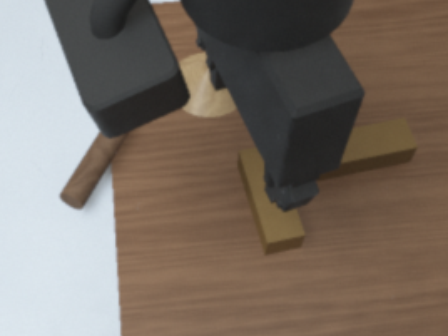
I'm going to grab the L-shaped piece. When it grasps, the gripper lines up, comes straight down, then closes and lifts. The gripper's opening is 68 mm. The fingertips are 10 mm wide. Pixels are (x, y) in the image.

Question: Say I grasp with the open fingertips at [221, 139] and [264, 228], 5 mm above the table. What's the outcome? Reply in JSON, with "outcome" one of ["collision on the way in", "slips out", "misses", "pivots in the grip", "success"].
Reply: {"outcome": "collision on the way in"}
